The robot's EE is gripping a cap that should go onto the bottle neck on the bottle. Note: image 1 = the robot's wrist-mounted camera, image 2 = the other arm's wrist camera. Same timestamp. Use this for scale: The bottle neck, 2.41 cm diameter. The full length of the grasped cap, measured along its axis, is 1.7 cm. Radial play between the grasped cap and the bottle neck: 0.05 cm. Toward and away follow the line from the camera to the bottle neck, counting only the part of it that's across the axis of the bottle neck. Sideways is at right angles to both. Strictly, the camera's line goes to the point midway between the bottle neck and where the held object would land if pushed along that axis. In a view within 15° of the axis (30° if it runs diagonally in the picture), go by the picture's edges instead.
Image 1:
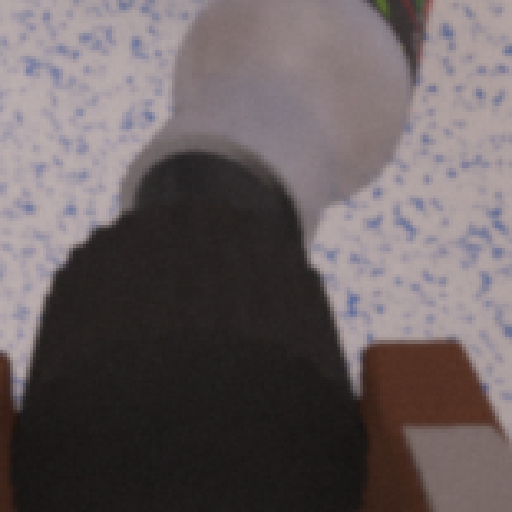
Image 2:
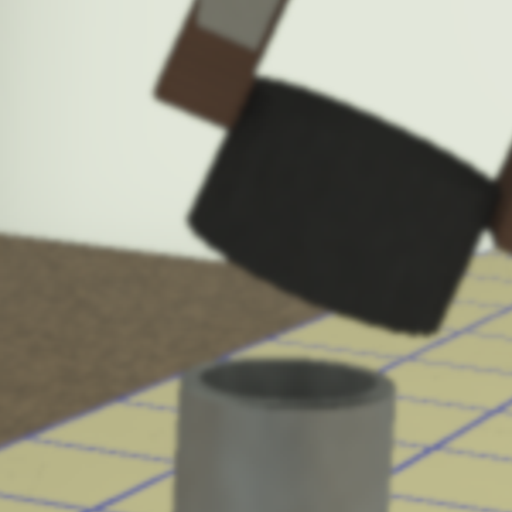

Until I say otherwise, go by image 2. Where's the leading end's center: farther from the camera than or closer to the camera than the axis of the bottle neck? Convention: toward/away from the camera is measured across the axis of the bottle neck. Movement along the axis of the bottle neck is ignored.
closer

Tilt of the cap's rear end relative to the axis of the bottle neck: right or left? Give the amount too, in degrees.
right, 21.2°

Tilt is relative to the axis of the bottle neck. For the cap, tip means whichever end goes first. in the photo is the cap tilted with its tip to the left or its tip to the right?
left

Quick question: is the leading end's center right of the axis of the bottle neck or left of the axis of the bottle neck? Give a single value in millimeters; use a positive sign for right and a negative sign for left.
2.0

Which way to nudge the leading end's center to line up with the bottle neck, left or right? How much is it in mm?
left, 2.0 mm
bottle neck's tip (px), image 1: [208, 226]
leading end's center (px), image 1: [186, 325]
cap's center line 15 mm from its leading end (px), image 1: [189, 454]
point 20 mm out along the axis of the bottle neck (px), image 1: [140, 342]
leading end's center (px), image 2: [313, 274]
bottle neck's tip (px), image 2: [288, 379]
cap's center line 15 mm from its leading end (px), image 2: [370, 150]
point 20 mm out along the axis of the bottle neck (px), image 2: [299, 201]
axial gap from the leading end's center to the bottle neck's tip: 12.5 mm
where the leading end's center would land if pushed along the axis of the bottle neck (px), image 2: [306, 387]
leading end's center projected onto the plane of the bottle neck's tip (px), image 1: [223, 255]

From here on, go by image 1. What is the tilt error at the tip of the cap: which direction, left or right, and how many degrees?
Left, 20.0°
